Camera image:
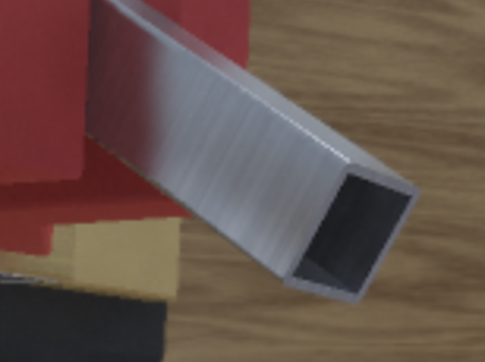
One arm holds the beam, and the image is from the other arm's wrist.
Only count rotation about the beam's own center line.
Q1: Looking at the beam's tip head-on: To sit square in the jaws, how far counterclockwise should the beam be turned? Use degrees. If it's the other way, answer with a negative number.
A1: 3
